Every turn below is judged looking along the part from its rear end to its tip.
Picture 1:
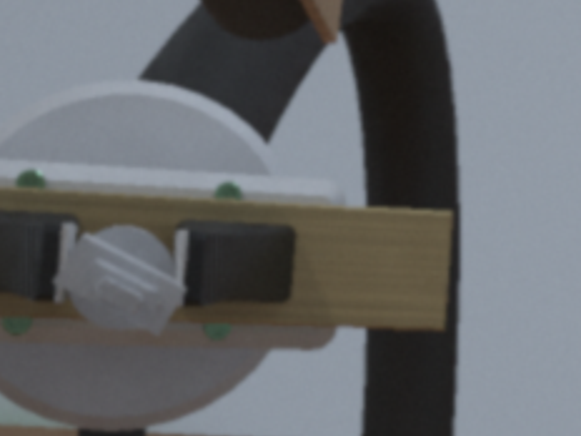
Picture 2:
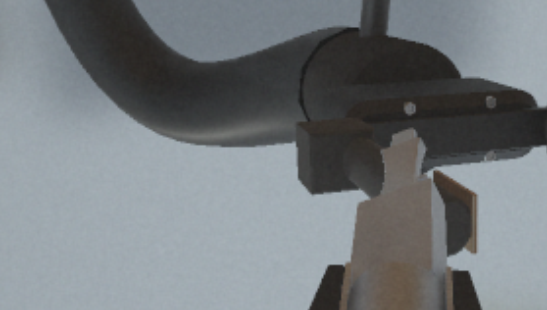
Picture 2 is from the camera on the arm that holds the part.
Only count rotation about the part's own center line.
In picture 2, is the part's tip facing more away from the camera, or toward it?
Away
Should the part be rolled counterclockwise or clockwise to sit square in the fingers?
Clockwise
